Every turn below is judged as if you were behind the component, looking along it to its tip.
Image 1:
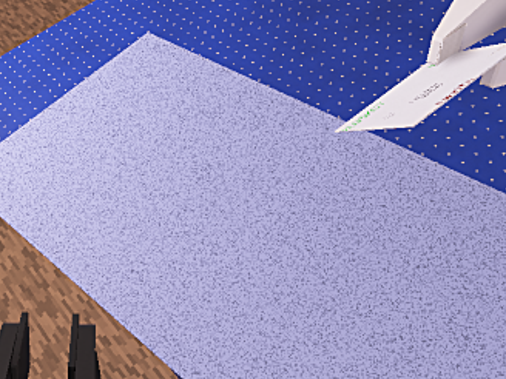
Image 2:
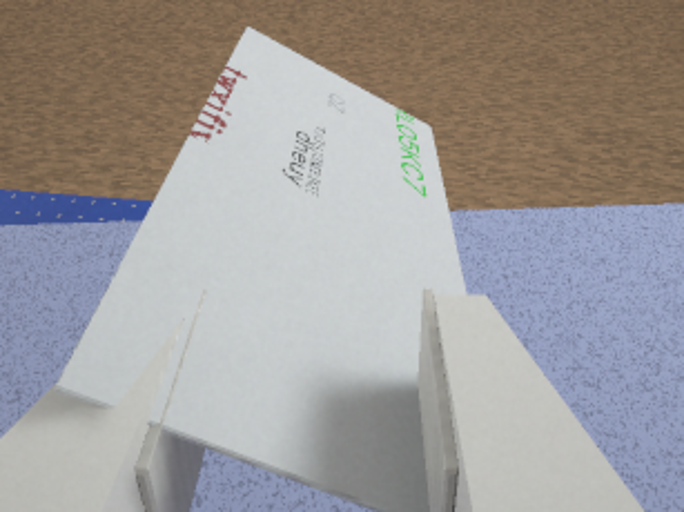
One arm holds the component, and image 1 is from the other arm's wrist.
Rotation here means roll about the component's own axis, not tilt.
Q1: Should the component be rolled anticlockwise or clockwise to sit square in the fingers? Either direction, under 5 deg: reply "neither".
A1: anticlockwise

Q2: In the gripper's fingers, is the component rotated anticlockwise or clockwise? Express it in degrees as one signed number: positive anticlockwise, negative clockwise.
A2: -32
